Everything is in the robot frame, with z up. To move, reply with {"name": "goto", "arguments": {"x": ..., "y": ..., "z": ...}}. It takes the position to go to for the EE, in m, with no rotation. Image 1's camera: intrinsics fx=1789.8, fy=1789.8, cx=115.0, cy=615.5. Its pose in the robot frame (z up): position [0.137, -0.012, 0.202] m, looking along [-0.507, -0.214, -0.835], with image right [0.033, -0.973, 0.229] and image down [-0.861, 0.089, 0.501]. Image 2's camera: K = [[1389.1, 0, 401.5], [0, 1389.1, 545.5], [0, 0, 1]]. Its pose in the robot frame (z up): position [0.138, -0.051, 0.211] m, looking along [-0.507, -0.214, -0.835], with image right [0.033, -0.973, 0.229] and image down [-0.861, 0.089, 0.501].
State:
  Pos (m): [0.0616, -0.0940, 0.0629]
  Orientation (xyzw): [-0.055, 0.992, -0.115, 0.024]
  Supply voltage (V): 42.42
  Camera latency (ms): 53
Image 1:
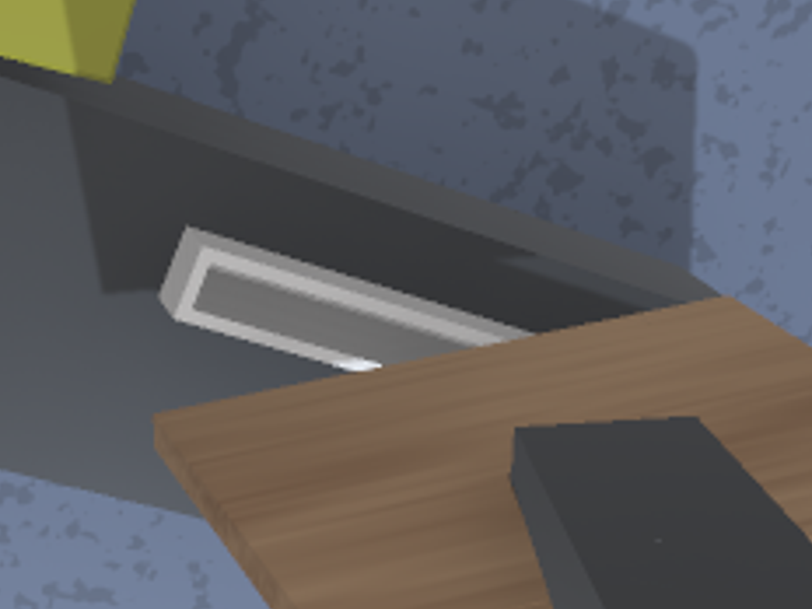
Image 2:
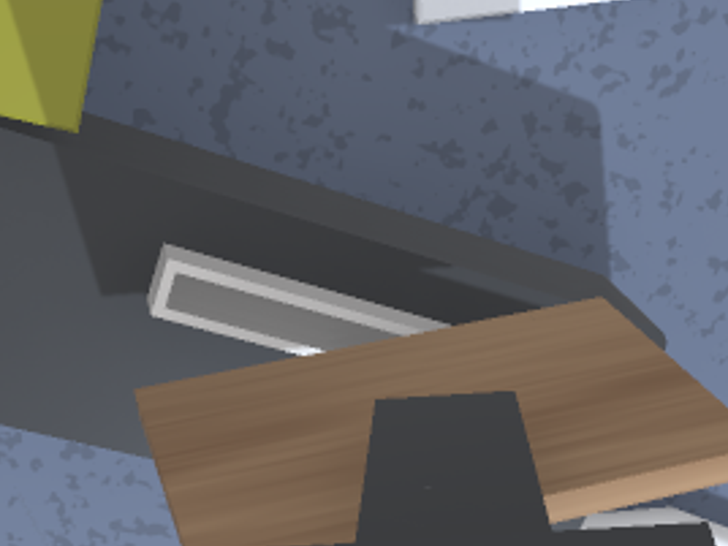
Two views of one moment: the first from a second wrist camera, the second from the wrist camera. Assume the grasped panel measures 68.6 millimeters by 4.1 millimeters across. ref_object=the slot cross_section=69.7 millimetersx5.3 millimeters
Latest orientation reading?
[-0.055, 0.992, -0.115, 0.024]

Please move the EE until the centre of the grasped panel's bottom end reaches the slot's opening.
{"name": "goto", "arguments": {"x": 0.0603, "y": -0.0986, "z": 0.0605}}
